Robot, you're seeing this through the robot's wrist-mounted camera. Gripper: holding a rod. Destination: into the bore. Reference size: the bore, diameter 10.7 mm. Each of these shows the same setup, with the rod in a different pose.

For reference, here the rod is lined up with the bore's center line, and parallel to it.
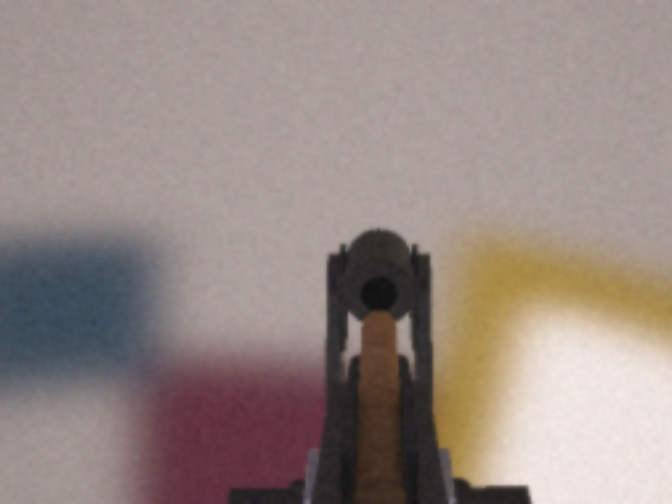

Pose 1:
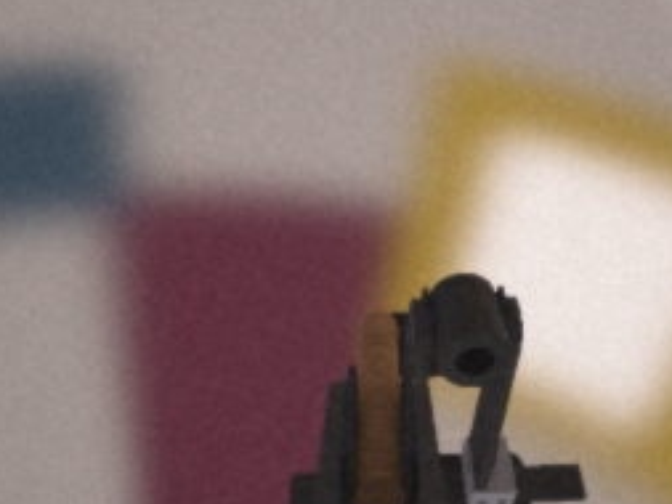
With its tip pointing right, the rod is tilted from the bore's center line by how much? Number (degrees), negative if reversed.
0

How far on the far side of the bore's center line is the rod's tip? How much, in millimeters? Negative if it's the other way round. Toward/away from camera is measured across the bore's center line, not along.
-18.4

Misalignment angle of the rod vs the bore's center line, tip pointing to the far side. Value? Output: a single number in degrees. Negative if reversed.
14

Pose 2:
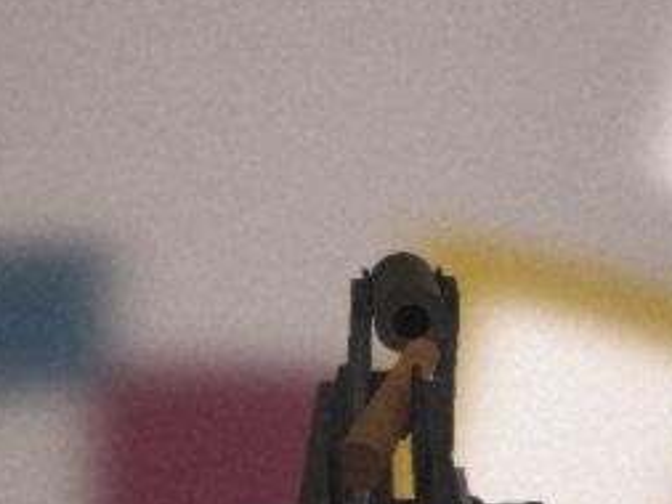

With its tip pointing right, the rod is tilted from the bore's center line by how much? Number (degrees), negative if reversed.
14

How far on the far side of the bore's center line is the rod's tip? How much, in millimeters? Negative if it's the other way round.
2.4

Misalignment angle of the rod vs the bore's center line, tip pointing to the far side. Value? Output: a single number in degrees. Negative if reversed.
16

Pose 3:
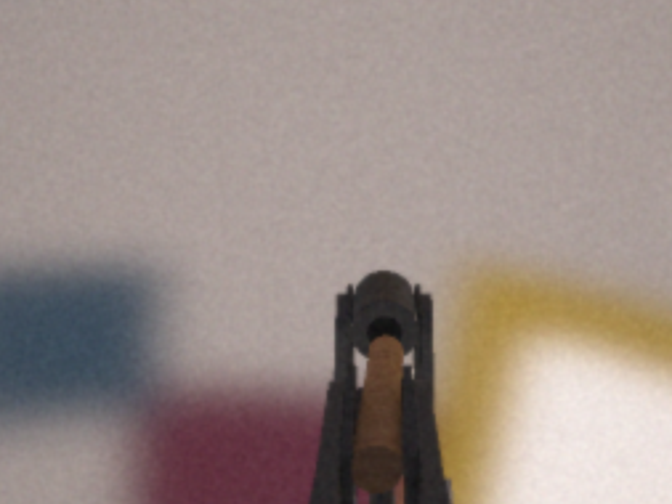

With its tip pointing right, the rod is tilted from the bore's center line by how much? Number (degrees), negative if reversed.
2

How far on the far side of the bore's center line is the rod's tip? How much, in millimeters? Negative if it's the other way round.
-8.6

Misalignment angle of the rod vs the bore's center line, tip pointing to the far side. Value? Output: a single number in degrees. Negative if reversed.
9

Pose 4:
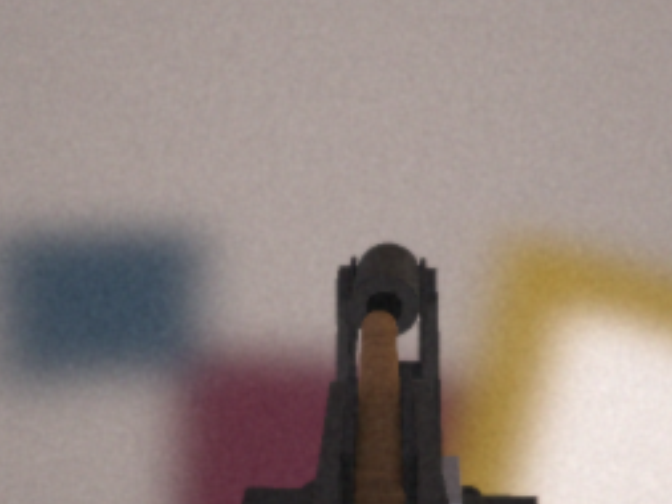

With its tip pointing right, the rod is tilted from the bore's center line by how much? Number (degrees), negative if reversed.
-3

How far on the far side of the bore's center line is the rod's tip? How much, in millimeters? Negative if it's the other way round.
-6.6

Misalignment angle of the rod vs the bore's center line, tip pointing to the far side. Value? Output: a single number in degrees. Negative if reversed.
0
